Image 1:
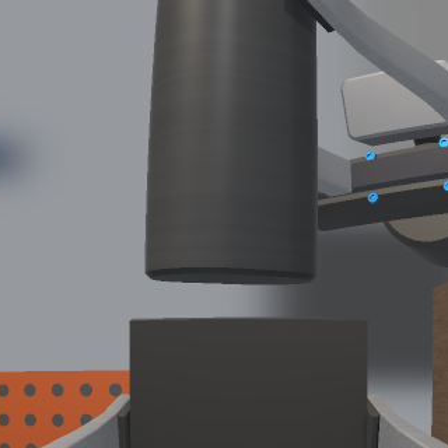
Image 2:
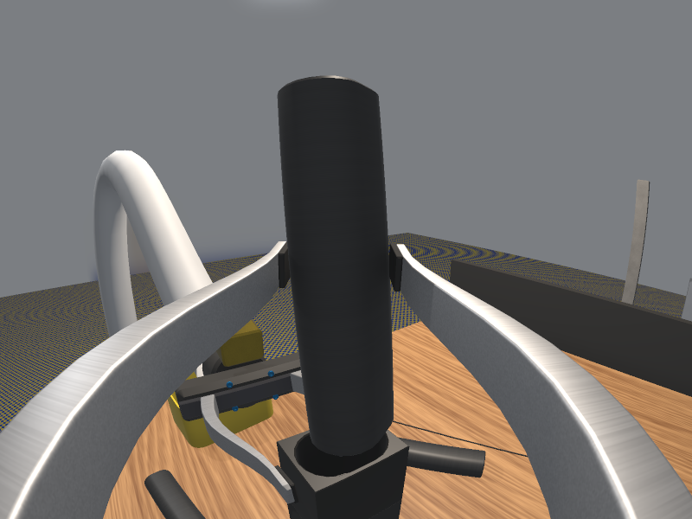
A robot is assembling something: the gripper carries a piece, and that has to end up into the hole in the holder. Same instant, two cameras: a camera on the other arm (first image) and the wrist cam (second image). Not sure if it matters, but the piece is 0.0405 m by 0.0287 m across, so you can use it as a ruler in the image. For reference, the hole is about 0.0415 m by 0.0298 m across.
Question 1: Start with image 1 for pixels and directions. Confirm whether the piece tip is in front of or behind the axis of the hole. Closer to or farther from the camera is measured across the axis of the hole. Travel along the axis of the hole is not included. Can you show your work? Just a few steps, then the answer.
Image 1: leading end at (232, 279), hole at (249, 325)
Image 2: leading end at (353, 427), hole at (342, 445)
Let g be the gap along the axis, d the offset away from image 1's camera, and s the offset to the right in image 1
s ≈ -3.9 mm
In image 1 it looks 10.5 mm out along the axis: 1.0 g - 0.09 d = 10.5
In image 2 it looks 4.8 mm across the axis (right is positive): 0.56 d - 0.83 s = 4.8
Solving: g = 10.8 mm, d = 2.8 mm
Answer: behind
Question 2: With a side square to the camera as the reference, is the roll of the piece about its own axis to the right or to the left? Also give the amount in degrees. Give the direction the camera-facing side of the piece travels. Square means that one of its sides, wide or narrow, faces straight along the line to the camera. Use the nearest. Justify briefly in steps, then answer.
Across its leading end, its midline runs from (153, 277) to (302, 283)
Square to the camera, that would run from (151, 279) to (313, 281)
So it's rolled about 24° to the right
Answer: 24° right
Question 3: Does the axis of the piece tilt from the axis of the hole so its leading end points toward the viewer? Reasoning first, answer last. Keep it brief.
Leading end at (232, 279)
50 mm back along its center line: (235, 79)
If it were straight, that would be at (233, 87)
The difference has a component of 8.6 px toward the viewer
At about 1.9 px/mm, that's 8.6 / 1.9 = 4.5 mm
Its tail end leans asin(4.5 / 50) = 5° that way, so its leading end points away from the viewer
Answer: no
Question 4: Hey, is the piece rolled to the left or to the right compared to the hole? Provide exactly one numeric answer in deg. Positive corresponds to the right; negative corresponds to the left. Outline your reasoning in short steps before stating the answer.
Across its leading end, its midline runs from (153, 277) to (302, 283)
Matched to the hole, that would run from (151, 280) to (313, 281)
So it's rolled about 27° to the right
Answer: 27
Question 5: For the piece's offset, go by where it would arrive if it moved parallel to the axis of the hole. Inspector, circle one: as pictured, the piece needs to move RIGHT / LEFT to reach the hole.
Right
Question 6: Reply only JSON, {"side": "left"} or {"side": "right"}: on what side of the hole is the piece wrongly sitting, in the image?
{"side": "left"}
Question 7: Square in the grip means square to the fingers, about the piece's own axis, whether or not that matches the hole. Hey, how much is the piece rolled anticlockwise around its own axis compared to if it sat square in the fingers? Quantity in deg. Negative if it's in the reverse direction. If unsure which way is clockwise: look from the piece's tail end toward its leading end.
-30
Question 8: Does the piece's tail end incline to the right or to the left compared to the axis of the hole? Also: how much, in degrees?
1° right
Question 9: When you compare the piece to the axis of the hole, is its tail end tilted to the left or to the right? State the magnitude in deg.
1° right
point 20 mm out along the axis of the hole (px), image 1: (249, 238)
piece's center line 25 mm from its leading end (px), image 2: (349, 376)
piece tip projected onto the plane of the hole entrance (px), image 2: (353, 445)
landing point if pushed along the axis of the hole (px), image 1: (232, 326)
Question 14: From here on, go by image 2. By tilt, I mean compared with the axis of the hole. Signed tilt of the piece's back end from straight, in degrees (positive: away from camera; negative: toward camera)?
+4°
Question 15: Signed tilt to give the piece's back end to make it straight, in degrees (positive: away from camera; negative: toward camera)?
-4°
